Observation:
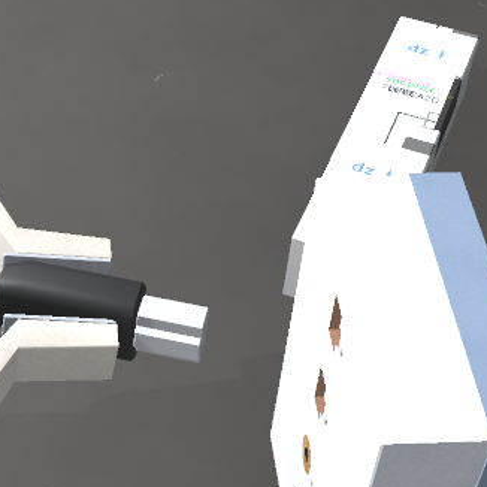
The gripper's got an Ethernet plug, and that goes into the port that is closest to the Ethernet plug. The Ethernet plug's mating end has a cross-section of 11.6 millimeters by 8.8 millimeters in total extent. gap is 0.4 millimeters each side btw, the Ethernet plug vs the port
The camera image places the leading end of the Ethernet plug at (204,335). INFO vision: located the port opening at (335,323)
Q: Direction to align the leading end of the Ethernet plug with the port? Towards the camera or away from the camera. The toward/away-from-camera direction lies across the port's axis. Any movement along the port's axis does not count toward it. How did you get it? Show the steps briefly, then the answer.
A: Leading end at (204,335), port at (335,323)
Gap along the axis ≈ 30.6 mm
Pushed straight in, it lands at (338,331)
Its miss has a component of 3.1 px towards the camera
Scale that way ≈ 0.99 px/mm
Offset = 3.1 / 0.99 = 3.1 mm
=> away
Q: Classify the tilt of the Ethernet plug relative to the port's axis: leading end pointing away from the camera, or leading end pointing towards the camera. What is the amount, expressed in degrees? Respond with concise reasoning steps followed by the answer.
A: If it were straight, the Ethernet plug would be seen about 83° from end-on
It's seen about 95° from end-on
Its rear end leans 95 - 83 = 12° away from the camera, so its leading end points towards the camera
=> 12° towards
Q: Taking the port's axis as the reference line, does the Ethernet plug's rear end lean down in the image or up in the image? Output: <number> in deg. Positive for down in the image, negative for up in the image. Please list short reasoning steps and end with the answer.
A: Leading end at (204,335)
30 mm back along its center line: (75,309)
If it were straight, that would be at (71,339)
The difference has a component of 29.7 px up in the image
At about 4.41 px/mm, that's 29.7 / 4.41 = 6.7 mm
Its rear end leans asin(6.7 / 30) = 13° that way, so its leading end points down in the image
=> -13
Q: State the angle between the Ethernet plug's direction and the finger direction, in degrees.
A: 19
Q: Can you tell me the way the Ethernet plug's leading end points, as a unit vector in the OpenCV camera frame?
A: [0.97, 0.20, -0.16]
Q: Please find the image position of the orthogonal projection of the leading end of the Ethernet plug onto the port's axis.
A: (202,327)
